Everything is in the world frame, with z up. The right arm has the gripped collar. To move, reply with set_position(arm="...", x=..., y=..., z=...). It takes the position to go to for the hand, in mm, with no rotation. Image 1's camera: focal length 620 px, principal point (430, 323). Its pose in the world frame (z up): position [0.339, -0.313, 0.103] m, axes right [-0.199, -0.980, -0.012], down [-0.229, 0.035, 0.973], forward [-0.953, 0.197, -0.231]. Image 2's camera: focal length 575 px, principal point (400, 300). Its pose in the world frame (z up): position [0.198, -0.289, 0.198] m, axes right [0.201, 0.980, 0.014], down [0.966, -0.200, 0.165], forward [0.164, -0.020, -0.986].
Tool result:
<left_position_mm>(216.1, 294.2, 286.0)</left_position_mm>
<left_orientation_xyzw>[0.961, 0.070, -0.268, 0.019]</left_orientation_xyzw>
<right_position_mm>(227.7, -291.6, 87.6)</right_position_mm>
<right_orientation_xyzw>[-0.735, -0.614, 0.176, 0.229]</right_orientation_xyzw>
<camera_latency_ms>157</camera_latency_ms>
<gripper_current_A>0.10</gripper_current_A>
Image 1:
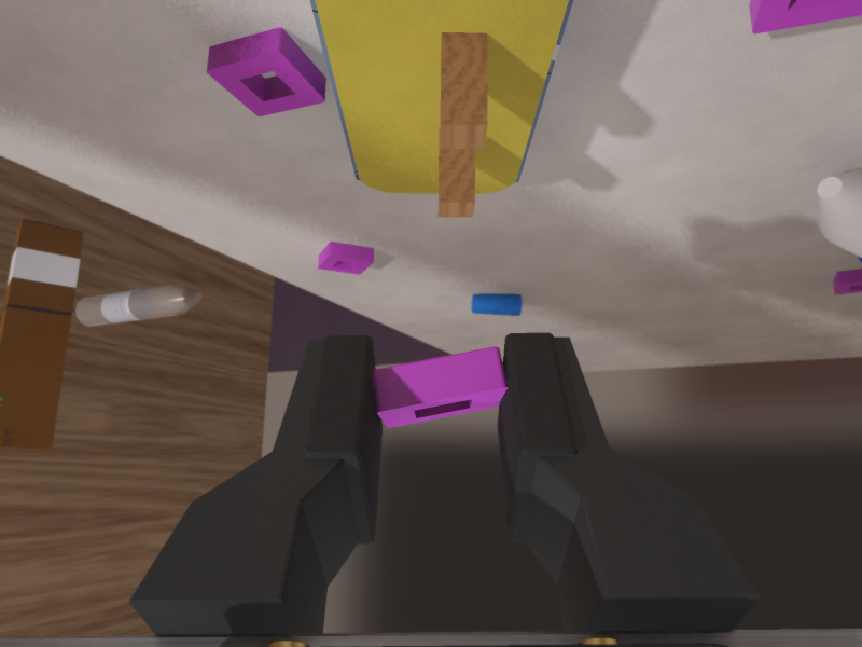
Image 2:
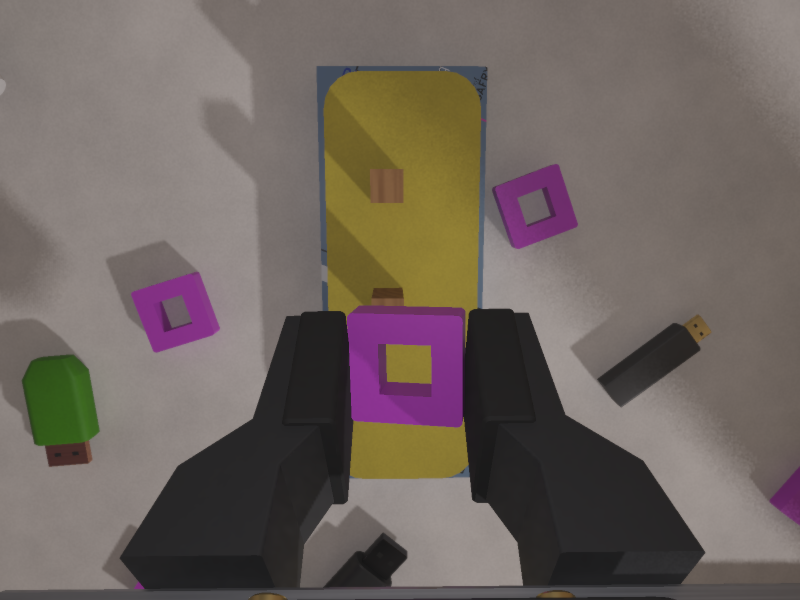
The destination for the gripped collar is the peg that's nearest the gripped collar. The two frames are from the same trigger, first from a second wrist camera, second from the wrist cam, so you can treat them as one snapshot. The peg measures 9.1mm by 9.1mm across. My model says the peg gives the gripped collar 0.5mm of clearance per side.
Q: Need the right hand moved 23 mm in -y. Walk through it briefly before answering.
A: Now at (227.7, -291.6, 87.6)
Move by (0.0, -23.0, 0.0)
x: 227.7 + 0.0 = 227.7
y: -291.6 - 23.0 = -314.6
z: 87.6 + 0.0 = 87.6
=> set_position(arm="right", x=227.7, y=-314.6, z=87.6)

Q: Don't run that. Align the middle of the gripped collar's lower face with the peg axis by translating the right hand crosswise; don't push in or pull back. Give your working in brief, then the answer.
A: Now at (227.7, -291.6, 87.6)
Move by (-1.1, -4.9, 0.0)
x: 227.7 - 1.1 = 226.6
y: -291.6 - 4.9 = -296.5
z: 87.6 + 0.0 = 87.6
=> set_position(arm="right", x=226.6, y=-296.5, z=87.6)
